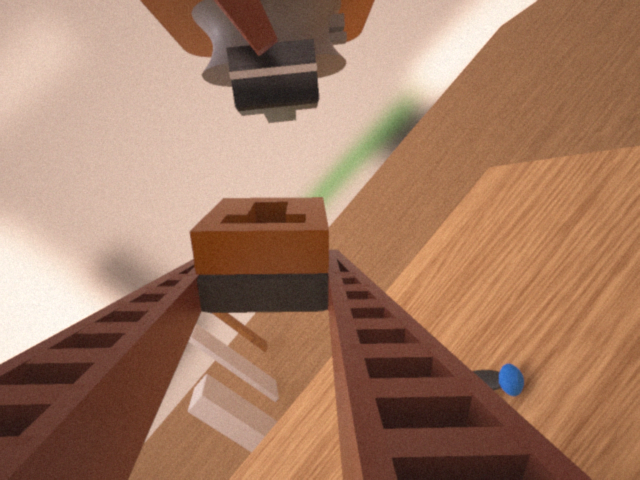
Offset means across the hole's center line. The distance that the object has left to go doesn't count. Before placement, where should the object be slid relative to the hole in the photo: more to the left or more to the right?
It should be slid more to the left.
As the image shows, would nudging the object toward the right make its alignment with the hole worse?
Yes
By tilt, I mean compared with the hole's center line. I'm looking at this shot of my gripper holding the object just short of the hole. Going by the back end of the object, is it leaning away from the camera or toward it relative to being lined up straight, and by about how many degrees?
Away from the camera, 11°
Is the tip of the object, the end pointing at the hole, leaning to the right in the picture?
Yes
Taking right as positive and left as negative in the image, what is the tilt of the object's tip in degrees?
5°
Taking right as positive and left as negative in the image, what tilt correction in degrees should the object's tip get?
-5°
